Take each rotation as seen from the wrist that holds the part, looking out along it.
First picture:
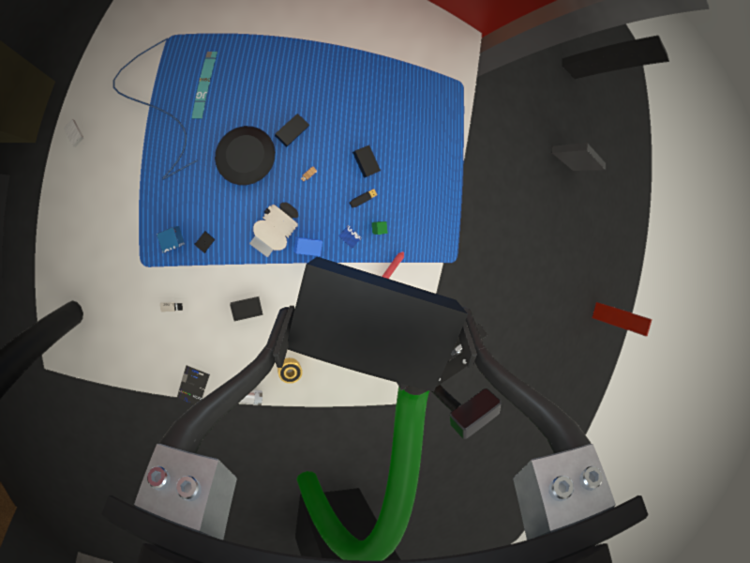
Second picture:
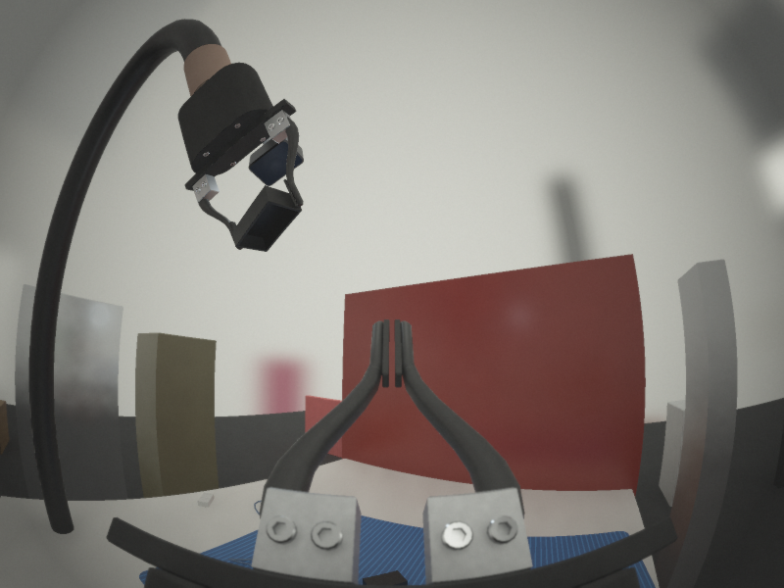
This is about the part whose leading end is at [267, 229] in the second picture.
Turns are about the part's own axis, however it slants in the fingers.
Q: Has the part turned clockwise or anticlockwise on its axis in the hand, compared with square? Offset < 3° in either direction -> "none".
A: Clockwise
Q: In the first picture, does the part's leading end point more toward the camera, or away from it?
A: Away
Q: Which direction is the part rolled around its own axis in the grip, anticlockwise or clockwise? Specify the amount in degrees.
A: Clockwise, 17°
